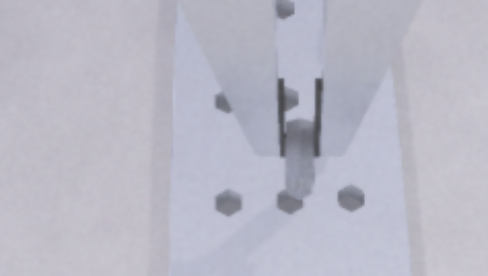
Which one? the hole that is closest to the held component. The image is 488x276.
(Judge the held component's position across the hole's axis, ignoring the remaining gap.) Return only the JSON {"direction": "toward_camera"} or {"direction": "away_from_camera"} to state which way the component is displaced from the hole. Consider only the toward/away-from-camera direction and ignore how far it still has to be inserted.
{"direction": "away_from_camera"}
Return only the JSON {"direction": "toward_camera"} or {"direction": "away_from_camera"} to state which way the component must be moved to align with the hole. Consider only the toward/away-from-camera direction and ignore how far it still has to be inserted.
{"direction": "toward_camera"}
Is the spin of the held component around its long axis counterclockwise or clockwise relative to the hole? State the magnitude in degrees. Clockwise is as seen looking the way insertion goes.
clockwise, 2°
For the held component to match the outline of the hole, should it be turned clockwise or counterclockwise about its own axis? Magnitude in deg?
counterclockwise, 2°
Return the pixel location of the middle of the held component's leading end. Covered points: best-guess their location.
(299, 187)
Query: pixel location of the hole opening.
(289, 200)
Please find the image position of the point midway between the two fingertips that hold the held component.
(299, 151)
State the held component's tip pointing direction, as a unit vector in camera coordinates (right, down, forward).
[-0.01, 0.42, 0.91]
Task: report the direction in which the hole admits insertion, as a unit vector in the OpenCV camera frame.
[-0.01, 0.42, 0.91]
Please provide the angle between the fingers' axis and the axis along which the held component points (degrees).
9°
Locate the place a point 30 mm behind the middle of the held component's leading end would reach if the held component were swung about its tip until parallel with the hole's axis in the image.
(299, 147)
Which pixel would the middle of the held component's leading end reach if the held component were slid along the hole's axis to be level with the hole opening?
(299, 196)
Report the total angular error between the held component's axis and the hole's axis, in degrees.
0°
